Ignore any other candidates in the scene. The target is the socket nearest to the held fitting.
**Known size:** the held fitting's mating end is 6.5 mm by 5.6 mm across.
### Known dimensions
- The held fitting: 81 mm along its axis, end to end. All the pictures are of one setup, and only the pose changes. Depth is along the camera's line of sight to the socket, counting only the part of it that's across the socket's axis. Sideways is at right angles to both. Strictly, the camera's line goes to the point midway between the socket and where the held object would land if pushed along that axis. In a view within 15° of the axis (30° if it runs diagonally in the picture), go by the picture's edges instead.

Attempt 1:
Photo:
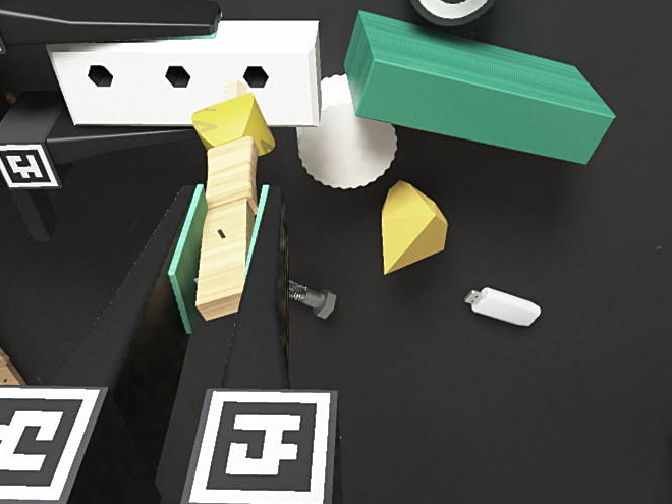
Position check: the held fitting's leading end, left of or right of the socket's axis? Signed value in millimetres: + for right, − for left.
-4.0
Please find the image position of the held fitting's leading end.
(236, 90)
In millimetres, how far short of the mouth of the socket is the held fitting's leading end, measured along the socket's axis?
10.4 mm

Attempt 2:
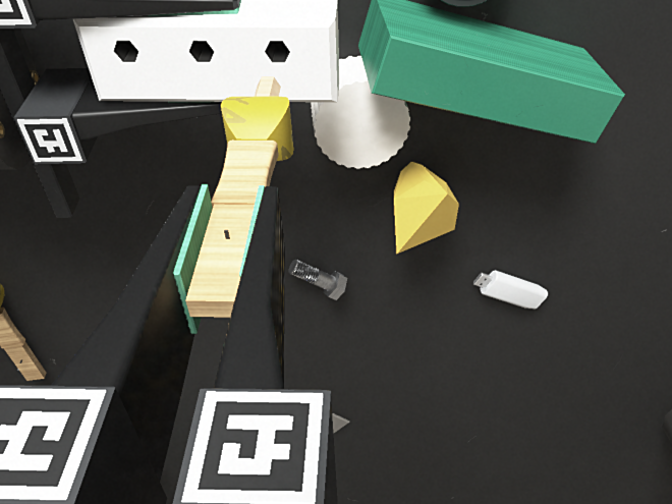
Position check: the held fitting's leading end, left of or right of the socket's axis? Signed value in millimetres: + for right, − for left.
0.0
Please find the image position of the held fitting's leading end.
(269, 85)
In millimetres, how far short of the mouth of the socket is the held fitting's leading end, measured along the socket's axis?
20.0 mm
